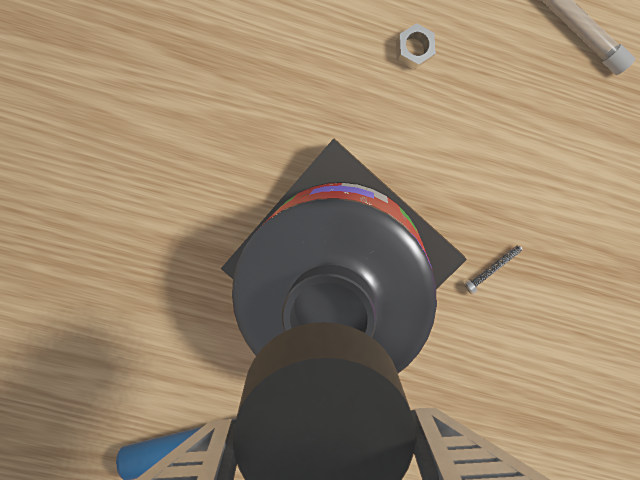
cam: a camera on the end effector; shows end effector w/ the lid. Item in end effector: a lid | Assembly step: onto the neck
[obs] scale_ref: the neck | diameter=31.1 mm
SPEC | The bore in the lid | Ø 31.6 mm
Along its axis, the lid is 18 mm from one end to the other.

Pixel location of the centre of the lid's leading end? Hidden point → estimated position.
[322, 394]

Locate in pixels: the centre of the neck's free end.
[328, 319]

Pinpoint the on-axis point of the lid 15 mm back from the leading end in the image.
[324, 433]

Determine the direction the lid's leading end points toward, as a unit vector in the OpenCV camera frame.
[-0.03, -0.23, 0.97]

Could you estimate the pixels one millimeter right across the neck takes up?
3.1

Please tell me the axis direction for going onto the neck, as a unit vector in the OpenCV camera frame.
[0.09, -0.24, 0.97]

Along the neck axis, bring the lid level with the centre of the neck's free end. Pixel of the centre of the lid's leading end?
[337, 312]

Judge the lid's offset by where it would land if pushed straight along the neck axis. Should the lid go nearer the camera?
No

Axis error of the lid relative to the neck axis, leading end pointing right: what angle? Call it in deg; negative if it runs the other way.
-7

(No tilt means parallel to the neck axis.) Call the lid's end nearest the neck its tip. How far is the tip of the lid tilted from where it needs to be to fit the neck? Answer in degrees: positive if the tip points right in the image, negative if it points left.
-7°

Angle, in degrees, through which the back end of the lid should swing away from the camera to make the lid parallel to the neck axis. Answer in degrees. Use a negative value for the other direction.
2
